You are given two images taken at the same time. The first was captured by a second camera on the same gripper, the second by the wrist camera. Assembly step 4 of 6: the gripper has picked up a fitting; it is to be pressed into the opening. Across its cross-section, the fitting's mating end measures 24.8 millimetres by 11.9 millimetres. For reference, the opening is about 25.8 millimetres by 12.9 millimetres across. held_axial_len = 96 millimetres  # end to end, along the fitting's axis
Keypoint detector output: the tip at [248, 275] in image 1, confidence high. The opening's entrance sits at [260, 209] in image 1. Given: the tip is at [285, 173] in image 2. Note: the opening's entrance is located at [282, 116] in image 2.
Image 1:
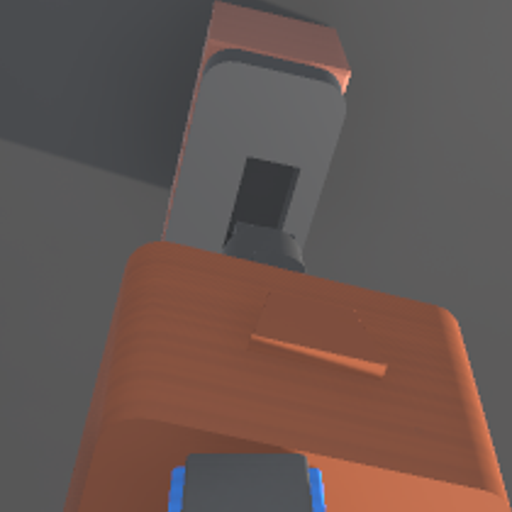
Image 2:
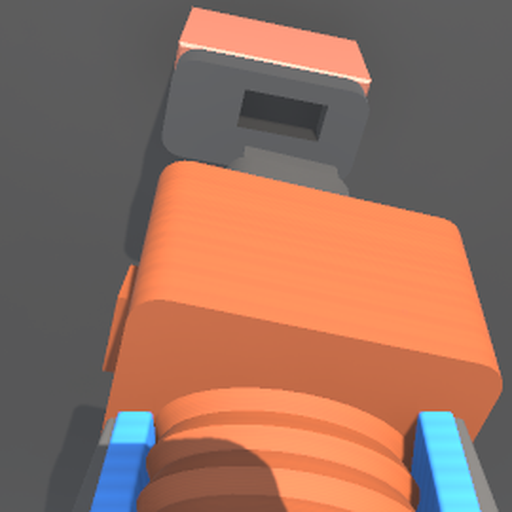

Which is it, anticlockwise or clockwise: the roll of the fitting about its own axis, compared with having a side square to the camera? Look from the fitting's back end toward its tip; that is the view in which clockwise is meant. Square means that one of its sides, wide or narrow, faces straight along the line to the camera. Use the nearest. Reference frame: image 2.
Clockwise
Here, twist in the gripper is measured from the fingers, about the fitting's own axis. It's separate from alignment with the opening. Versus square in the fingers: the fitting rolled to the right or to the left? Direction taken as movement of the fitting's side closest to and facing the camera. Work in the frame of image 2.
Right
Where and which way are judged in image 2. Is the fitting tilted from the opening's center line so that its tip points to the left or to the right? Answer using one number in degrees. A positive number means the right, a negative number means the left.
1.6
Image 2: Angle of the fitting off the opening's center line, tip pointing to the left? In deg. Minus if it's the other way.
-1.6
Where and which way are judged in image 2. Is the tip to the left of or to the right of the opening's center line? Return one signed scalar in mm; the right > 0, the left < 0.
0.1
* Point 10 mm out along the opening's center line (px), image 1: [261, 231]
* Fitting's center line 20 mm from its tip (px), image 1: [249, 338]
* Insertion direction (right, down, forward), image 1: [0.01, -0.40, 0.92]
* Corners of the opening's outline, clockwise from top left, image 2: [245, 89], [328, 105], [317, 141], [236, 126]
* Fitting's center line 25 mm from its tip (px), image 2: [285, 236]
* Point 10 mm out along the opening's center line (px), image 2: [283, 132]
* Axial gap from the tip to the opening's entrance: 26.8 mm
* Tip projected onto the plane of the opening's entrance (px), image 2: [282, 124]
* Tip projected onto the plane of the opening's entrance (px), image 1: [249, 209]
